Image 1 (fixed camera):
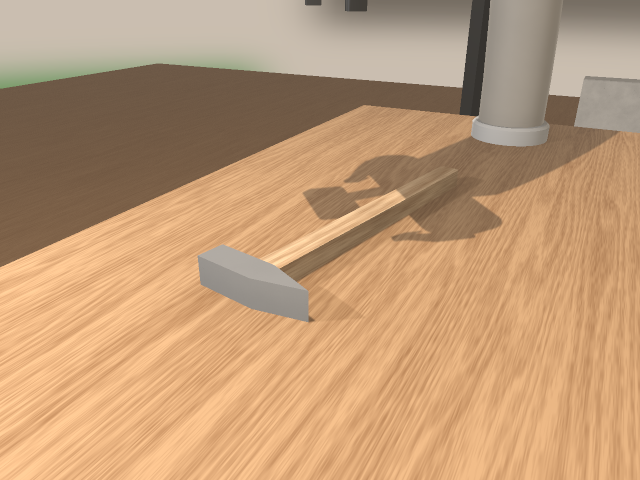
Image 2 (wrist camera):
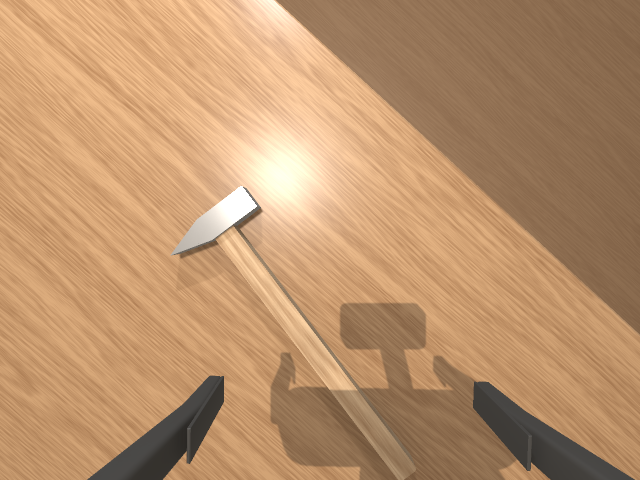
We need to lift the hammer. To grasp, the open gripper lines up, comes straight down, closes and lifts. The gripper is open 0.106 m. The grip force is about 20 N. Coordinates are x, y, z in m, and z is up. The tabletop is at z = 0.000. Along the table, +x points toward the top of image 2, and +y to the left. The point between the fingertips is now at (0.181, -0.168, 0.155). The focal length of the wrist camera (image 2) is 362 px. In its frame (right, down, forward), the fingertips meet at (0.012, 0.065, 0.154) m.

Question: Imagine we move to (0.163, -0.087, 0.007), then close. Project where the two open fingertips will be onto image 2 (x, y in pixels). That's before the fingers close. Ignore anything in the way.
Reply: (173, 331) and (300, 334)

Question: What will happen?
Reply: A finger hits the hammer on the way in.

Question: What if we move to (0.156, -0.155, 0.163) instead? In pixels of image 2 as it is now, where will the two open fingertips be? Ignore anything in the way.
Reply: (186, 458) and (449, 463)

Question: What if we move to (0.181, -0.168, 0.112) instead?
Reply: (244, 354) and (439, 358)

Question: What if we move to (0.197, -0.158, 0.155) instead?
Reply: (200, 351) and (450, 356)

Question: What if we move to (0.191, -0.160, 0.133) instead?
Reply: (218, 348) and (437, 353)

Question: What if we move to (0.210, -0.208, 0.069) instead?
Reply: (317, 288) and (478, 292)

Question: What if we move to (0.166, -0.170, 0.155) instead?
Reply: (228, 422) and (477, 428)
